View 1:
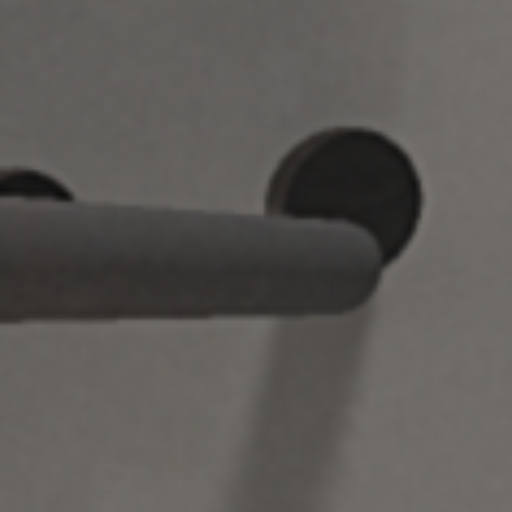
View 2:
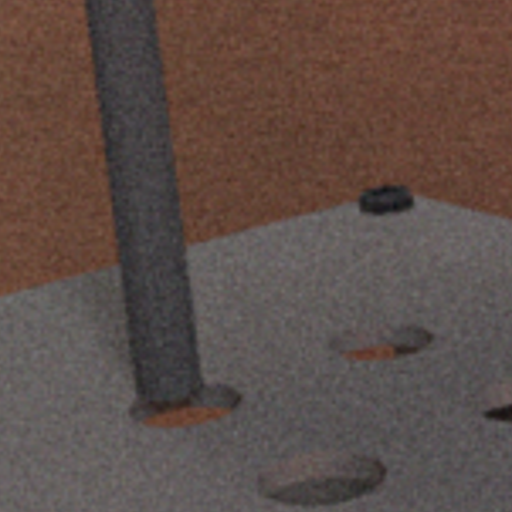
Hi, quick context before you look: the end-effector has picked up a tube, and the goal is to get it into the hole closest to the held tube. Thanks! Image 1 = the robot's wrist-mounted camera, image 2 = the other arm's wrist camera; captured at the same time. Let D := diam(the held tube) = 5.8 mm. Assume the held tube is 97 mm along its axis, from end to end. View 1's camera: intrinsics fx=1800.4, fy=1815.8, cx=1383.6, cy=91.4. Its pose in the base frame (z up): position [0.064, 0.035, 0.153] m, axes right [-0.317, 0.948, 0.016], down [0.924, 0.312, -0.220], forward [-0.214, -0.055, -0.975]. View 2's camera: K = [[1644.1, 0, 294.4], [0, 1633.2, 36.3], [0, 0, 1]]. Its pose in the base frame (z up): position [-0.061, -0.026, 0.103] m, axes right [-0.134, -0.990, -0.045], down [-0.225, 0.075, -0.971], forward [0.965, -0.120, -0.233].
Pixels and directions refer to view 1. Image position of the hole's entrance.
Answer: (343, 204)
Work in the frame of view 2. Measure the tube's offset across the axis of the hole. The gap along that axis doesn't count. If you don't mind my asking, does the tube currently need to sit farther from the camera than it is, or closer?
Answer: closer
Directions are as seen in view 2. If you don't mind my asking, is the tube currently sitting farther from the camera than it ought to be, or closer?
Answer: farther
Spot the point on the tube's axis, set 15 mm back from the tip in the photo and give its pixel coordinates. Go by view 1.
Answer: (184, 264)
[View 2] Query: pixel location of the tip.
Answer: (169, 388)
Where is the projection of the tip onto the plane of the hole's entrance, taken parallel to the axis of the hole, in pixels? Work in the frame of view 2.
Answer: (170, 390)
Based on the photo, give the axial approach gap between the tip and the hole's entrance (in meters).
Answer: 0.0002
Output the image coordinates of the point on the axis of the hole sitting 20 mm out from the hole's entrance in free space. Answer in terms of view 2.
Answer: (159, 177)
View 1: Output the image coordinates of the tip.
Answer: (334, 268)
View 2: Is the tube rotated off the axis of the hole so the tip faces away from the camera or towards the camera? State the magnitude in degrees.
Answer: 1° towards
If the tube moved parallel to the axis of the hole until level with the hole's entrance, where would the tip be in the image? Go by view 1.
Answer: (336, 268)
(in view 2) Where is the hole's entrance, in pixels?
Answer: (185, 404)
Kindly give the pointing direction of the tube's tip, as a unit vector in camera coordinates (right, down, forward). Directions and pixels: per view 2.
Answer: [0.11, 0.98, 0.14]
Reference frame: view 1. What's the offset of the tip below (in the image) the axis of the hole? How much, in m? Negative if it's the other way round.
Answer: 0.0040
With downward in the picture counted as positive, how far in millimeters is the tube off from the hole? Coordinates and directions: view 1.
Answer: +4.0 mm
